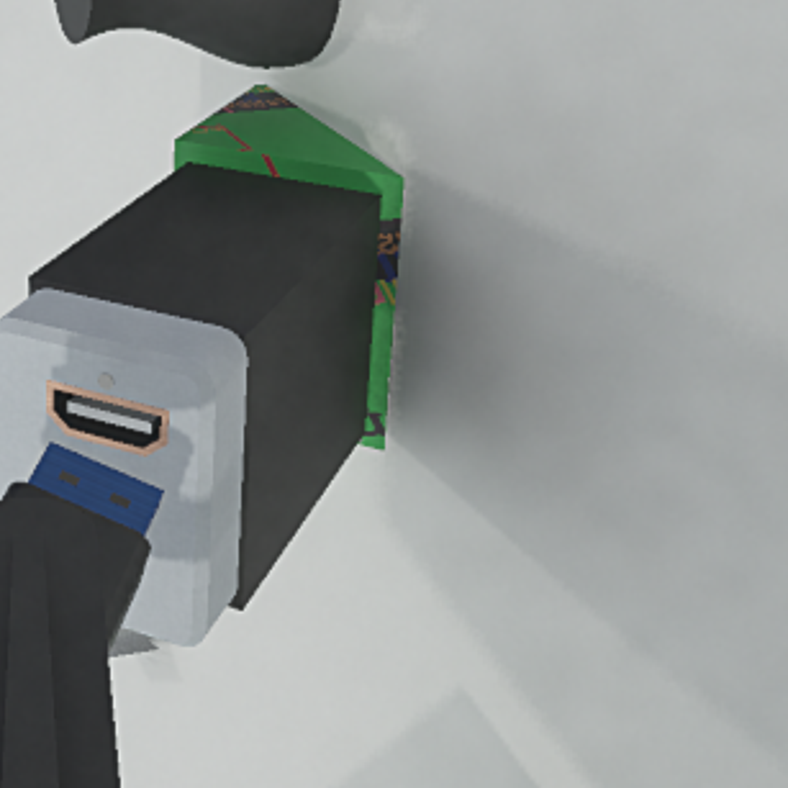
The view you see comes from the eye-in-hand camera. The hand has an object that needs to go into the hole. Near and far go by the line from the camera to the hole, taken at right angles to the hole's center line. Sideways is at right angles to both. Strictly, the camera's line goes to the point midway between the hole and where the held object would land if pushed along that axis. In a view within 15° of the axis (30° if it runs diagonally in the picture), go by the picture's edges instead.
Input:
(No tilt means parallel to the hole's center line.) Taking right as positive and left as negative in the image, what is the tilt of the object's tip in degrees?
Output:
-12.4°
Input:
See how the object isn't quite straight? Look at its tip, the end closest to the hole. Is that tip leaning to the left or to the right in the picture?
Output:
Left
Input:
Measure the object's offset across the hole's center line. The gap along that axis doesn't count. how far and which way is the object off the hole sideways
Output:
4.4 mm right
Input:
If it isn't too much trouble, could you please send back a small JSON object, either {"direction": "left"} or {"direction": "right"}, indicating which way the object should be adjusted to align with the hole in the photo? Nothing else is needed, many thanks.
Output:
{"direction": "left"}
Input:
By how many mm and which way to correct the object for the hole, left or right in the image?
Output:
4.4 mm left
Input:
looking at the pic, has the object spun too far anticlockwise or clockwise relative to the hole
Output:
clockwise
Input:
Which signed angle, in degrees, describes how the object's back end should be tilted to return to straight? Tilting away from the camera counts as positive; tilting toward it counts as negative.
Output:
-6.5°
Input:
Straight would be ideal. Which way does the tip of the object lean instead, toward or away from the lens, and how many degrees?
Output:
Toward the lens, 6.5°
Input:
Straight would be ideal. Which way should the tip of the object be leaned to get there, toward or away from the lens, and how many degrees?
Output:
Away from the lens, 6.5°
